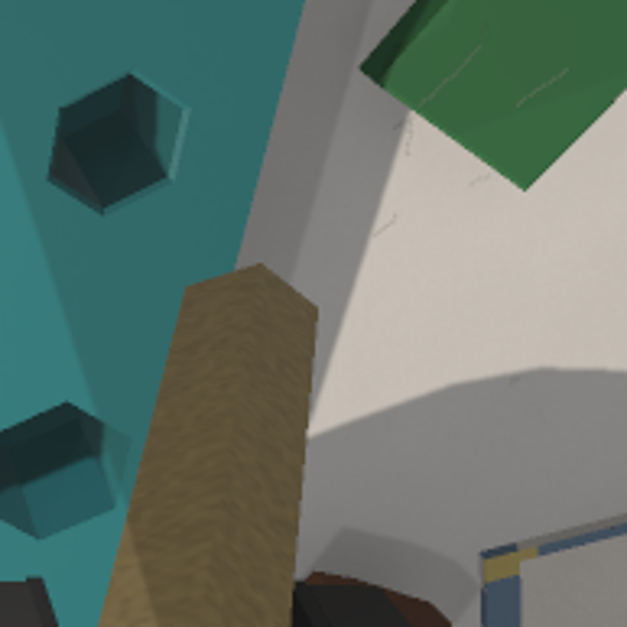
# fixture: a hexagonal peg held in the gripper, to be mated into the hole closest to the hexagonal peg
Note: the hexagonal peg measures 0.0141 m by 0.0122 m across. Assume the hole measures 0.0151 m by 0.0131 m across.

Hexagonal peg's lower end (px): (242, 330)
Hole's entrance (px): (117, 144)
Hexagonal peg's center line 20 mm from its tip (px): (224, 430)
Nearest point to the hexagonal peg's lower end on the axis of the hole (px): (192, 257)
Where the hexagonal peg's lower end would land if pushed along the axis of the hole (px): (162, 210)

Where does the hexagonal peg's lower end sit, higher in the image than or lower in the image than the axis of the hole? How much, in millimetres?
7.5 mm lower

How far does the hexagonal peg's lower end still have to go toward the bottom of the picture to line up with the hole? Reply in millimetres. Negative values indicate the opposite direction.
-7.5

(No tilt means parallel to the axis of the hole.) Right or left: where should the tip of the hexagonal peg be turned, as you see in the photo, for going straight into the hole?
left

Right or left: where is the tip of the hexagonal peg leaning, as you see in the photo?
right
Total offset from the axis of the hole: 9.9 mm
